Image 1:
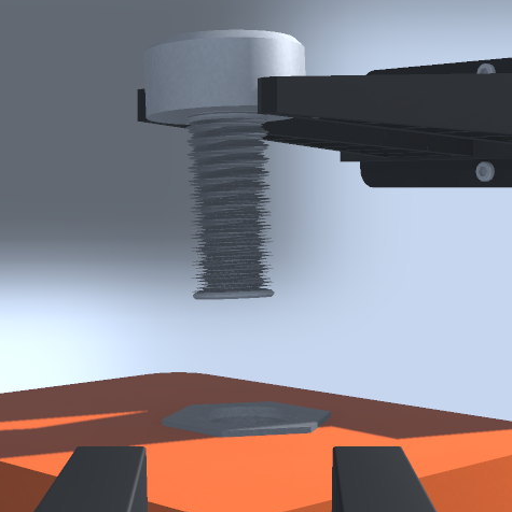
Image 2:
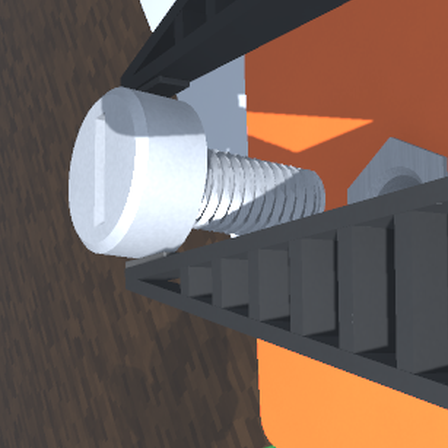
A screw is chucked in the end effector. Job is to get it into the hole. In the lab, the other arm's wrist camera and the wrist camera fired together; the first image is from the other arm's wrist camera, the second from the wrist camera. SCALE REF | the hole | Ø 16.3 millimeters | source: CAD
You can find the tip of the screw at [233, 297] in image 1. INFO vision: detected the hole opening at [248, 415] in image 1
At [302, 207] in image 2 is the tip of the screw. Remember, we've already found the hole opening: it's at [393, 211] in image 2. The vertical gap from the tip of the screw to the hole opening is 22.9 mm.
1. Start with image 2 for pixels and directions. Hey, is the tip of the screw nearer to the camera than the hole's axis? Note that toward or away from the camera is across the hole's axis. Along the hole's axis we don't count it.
no
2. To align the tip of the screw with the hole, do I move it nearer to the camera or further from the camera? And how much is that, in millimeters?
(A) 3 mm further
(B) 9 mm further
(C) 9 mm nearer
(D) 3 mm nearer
D
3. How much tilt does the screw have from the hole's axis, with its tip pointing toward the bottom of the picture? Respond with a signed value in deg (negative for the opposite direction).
4.0
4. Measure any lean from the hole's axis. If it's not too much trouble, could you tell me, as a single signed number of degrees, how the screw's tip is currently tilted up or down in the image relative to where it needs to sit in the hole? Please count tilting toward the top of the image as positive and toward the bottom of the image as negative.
-4.0°
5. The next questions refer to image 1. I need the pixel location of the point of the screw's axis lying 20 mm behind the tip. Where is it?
[229, 192]
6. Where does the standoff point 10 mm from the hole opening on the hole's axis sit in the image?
[248, 363]
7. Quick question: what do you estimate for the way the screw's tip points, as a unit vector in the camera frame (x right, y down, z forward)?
[0.04, 1.00, 0.00]
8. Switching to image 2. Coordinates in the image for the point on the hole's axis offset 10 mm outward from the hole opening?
[359, 208]
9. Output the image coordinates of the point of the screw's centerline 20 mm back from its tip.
[225, 193]
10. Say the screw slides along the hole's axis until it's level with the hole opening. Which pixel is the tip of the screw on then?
[382, 214]
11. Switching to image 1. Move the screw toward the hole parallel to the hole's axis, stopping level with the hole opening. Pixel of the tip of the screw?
[234, 417]
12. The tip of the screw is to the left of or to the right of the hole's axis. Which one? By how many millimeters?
3 mm left
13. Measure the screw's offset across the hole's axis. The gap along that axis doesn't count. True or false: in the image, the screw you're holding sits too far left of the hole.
True
